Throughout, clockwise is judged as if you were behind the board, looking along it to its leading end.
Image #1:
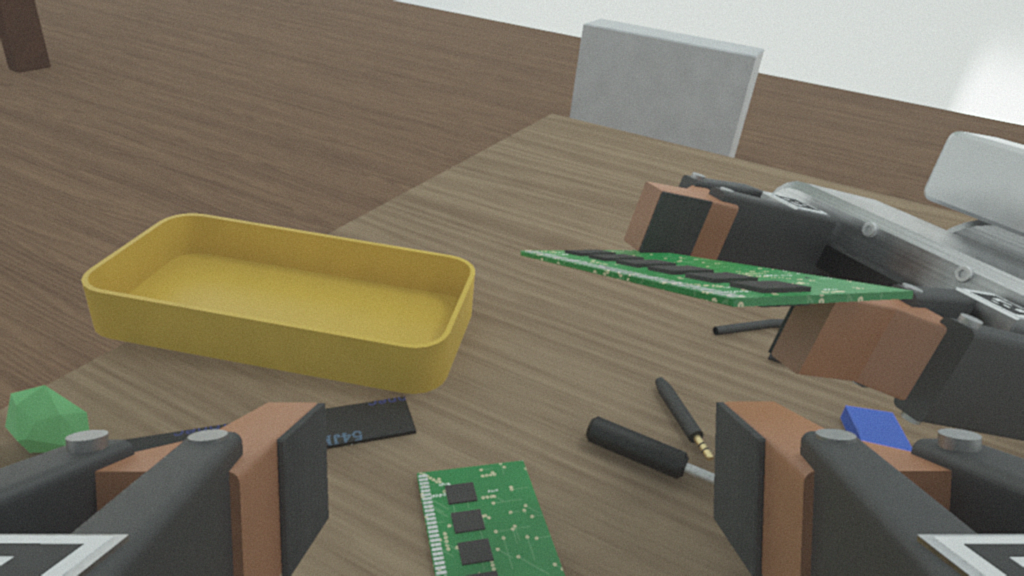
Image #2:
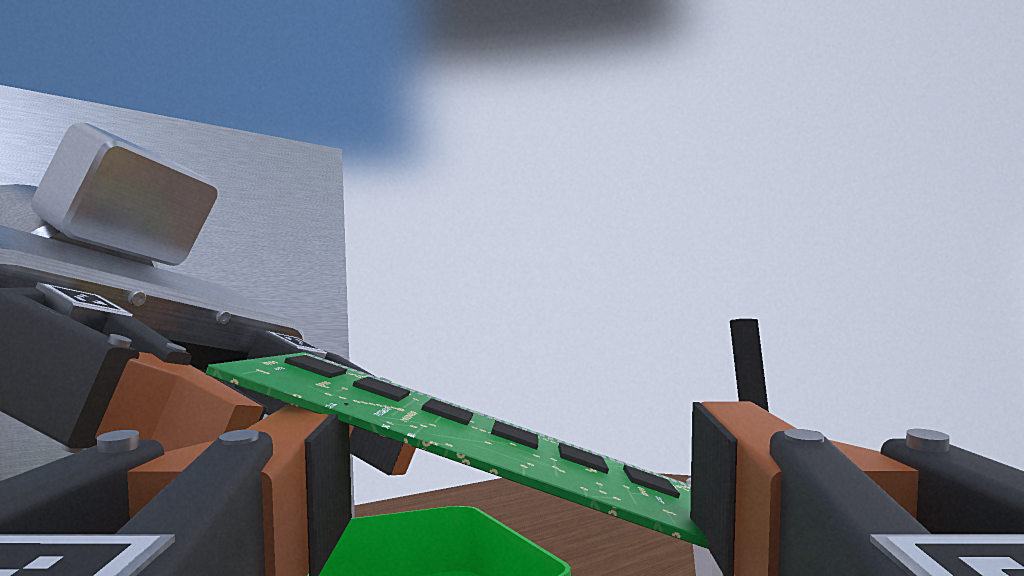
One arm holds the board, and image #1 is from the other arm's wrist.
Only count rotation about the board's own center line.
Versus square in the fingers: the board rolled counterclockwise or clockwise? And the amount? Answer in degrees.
Clockwise, 19°
